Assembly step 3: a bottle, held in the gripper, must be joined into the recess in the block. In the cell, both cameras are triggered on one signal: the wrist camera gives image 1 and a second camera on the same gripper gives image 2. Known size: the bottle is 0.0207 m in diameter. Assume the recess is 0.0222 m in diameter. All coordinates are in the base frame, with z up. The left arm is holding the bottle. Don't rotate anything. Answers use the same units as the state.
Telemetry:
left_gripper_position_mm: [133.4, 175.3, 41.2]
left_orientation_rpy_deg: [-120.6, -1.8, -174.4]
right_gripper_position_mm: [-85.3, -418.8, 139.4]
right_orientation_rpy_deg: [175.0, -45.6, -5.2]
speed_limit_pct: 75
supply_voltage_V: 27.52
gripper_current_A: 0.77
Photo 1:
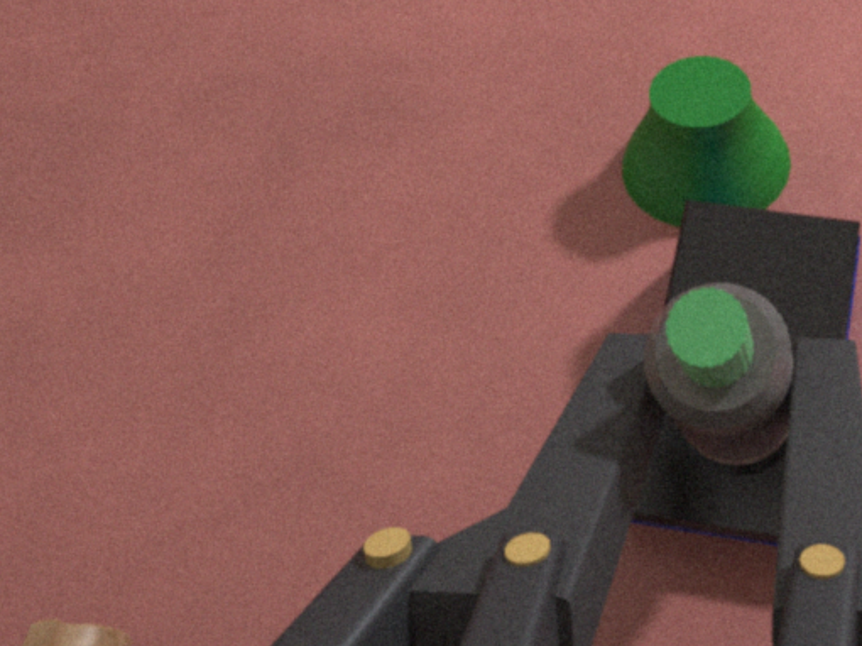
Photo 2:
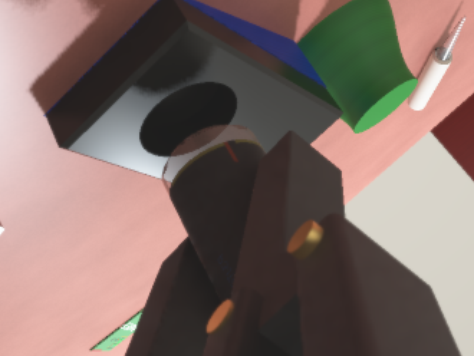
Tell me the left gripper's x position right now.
133.4 mm
